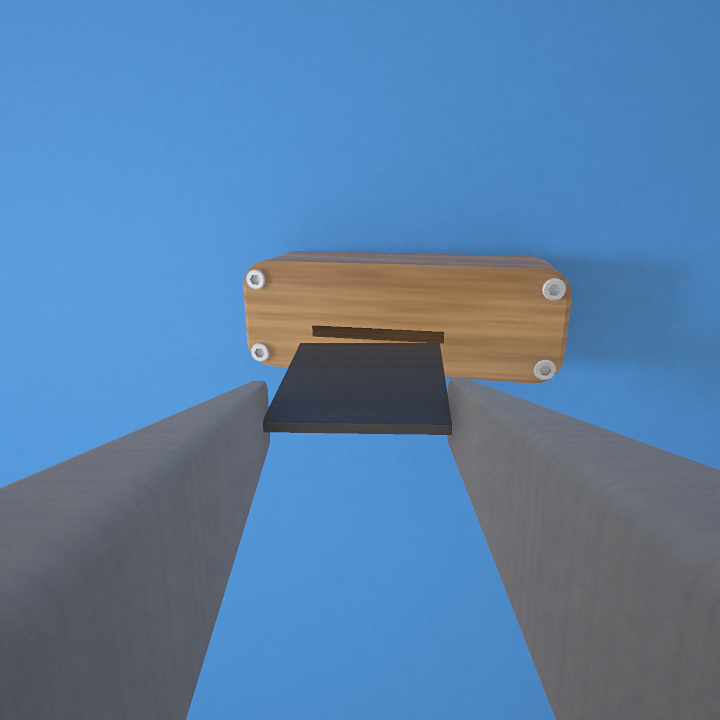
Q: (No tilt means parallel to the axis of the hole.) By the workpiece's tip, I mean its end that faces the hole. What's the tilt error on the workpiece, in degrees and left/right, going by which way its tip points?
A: 6° left

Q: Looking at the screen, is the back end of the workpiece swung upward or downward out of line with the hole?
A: downward
